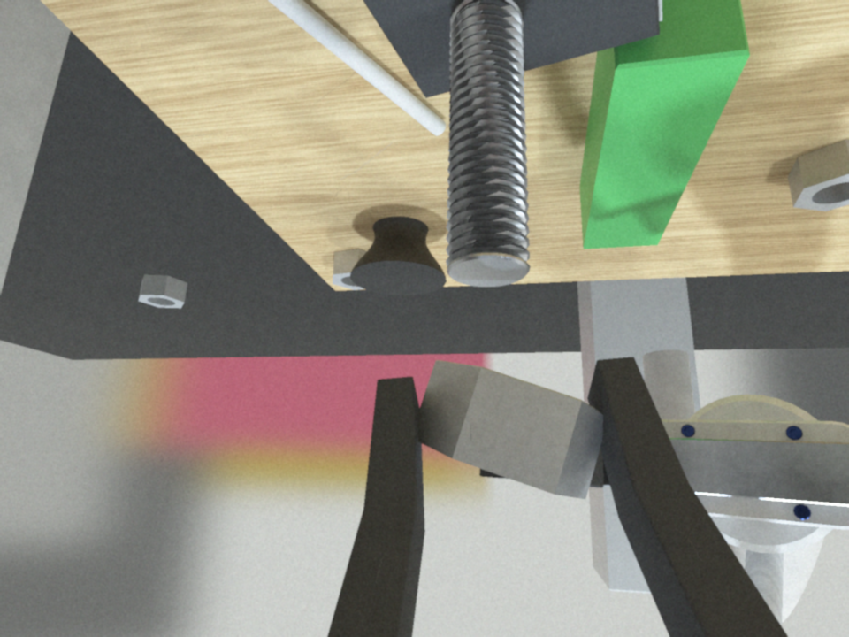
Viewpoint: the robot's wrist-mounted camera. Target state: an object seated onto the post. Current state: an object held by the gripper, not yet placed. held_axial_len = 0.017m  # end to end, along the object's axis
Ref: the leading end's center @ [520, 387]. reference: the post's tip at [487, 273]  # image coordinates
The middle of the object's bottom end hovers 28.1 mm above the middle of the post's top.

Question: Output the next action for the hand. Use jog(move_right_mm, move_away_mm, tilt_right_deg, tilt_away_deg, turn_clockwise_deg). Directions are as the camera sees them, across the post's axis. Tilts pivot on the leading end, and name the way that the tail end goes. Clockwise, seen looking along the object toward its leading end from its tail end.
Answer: jog(-6.9, 6.9, 18, -5, 0)
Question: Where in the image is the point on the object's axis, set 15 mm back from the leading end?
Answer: [499, 458]
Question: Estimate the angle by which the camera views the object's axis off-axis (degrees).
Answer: 85 degrees
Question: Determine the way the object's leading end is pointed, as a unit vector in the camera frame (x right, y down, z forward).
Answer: [0.32, -0.94, 0.15]
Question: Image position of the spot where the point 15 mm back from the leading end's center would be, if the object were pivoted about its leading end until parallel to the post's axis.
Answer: [522, 462]
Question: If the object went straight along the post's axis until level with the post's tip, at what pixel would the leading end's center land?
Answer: [518, 261]
